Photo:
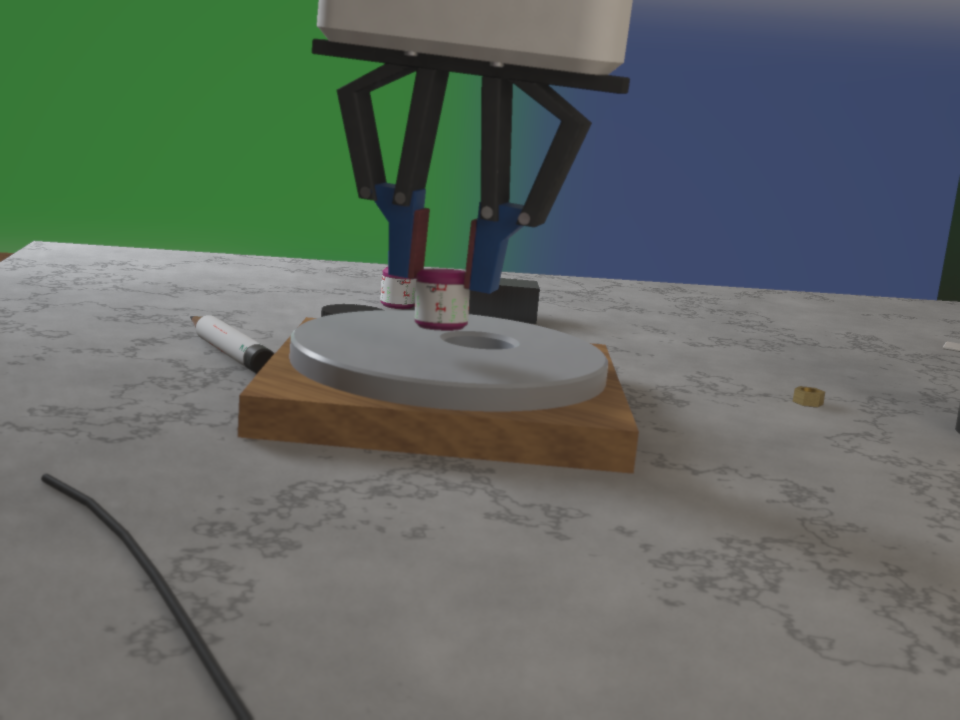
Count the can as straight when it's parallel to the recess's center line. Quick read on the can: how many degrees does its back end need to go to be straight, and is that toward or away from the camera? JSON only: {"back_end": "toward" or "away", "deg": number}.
{"back_end": "toward", "deg": 3.8}

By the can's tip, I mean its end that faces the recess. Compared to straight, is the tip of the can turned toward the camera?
Yes

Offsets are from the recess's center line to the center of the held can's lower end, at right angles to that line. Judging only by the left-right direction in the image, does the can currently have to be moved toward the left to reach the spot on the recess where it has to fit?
No

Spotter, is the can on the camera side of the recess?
Yes

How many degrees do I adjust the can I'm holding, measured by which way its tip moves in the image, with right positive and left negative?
-2.2°

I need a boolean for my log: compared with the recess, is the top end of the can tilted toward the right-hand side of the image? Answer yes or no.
no

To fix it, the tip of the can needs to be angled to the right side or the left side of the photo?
It needs to be angled to the left side.
